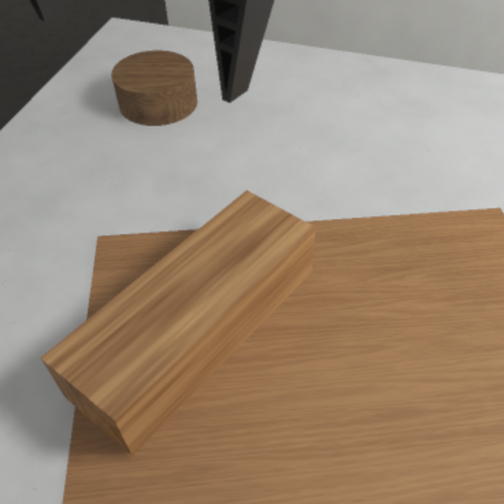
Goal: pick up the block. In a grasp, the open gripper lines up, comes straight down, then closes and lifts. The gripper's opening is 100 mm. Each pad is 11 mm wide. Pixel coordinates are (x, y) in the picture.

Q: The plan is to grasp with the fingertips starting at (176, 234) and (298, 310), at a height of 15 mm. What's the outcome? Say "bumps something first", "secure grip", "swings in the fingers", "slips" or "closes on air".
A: secure grip
